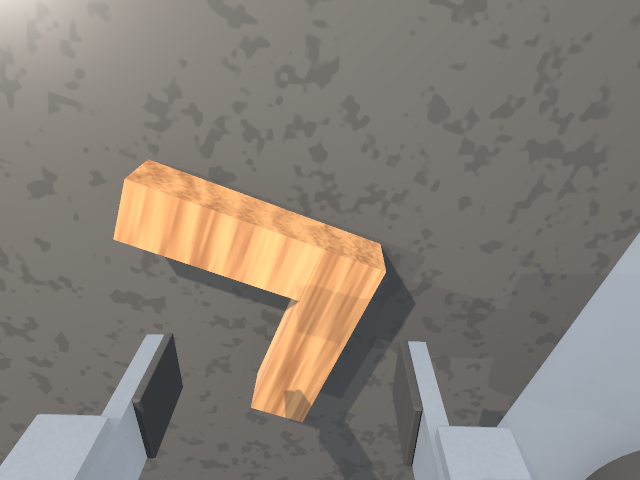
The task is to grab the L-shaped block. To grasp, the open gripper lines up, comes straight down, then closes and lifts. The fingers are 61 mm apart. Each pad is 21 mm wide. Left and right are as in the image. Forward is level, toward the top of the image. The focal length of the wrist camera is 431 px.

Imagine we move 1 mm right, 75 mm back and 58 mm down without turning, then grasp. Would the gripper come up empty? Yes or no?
No
